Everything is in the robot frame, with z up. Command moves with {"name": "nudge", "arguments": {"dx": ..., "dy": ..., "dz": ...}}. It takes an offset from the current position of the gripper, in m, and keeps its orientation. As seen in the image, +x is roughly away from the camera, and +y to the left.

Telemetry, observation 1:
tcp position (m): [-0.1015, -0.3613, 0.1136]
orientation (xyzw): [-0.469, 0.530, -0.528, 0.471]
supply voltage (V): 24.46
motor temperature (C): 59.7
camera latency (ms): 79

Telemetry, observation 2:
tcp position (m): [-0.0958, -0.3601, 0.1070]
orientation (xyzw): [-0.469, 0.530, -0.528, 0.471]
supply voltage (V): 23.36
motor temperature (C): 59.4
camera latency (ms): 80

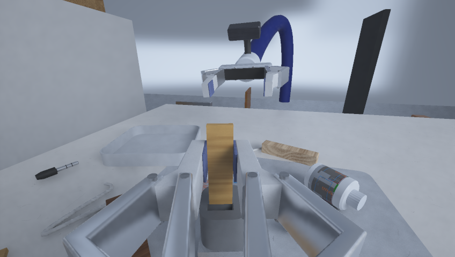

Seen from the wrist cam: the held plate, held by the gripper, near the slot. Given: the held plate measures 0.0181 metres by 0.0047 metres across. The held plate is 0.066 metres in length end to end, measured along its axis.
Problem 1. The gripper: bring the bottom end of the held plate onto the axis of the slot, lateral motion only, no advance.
{"name": "nudge", "arguments": {"dx": -0.0006, "dy": 0.0008, "dz": 0.0000}}
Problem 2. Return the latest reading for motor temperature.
59.4 C
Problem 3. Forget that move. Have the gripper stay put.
{"name": "nudge", "arguments": {"dx": 0.0000, "dy": 0.0000, "dz": 0.0000}}
